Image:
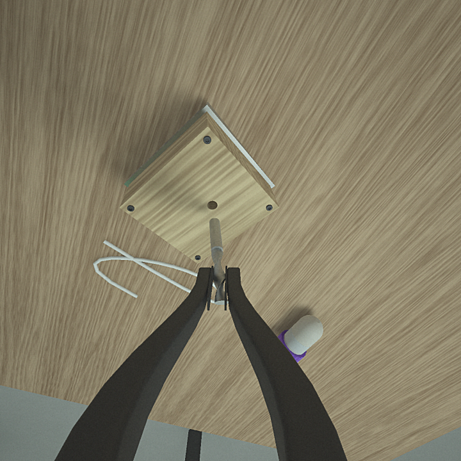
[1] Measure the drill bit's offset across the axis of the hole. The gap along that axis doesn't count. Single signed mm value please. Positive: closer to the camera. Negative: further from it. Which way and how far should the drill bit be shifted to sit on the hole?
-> 4
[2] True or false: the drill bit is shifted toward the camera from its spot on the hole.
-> False
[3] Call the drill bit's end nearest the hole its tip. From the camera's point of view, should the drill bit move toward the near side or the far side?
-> Toward the near side.
